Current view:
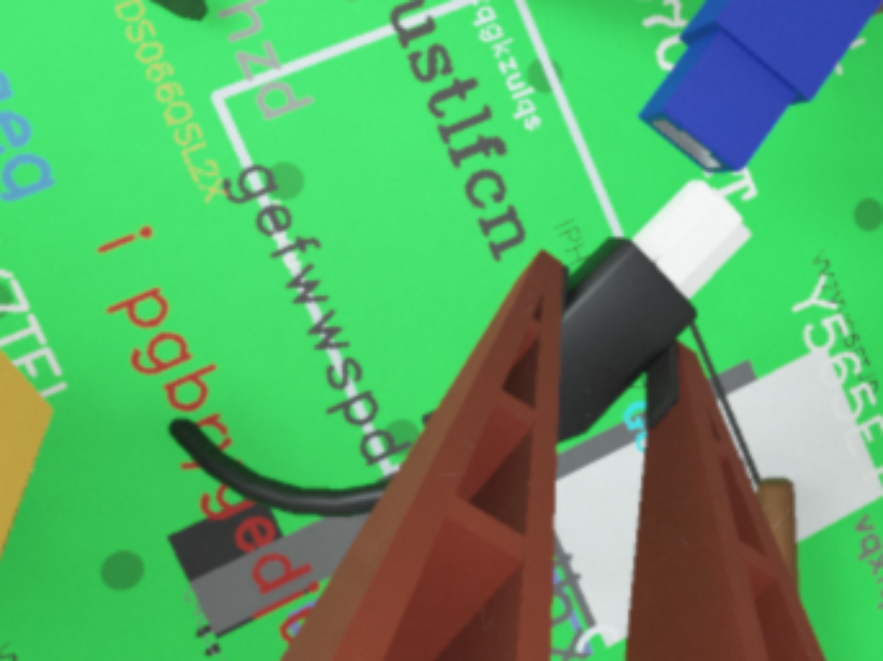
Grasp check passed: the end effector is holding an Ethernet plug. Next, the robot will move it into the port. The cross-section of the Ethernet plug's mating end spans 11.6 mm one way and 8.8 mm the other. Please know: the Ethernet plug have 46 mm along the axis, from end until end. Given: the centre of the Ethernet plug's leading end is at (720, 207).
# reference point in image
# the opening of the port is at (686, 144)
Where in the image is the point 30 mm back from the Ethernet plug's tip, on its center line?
(587, 342)
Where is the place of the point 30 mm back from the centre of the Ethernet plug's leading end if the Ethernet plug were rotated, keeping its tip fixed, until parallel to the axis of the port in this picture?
(610, 361)
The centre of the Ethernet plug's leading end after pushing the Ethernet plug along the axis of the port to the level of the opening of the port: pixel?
(743, 175)
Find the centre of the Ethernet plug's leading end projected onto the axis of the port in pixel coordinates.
(664, 174)
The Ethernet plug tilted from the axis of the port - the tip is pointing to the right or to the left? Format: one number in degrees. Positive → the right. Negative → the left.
+9
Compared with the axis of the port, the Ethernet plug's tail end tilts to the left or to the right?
Left
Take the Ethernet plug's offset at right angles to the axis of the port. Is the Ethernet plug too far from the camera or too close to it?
Too close to the camera, by 5.4 mm.
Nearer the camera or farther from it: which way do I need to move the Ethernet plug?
Farther from it.
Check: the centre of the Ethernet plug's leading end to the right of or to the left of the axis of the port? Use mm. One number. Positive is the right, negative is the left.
+10.4
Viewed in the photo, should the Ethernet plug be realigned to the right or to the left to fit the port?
Left
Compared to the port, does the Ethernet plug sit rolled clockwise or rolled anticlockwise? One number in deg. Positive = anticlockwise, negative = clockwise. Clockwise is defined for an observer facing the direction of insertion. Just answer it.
0
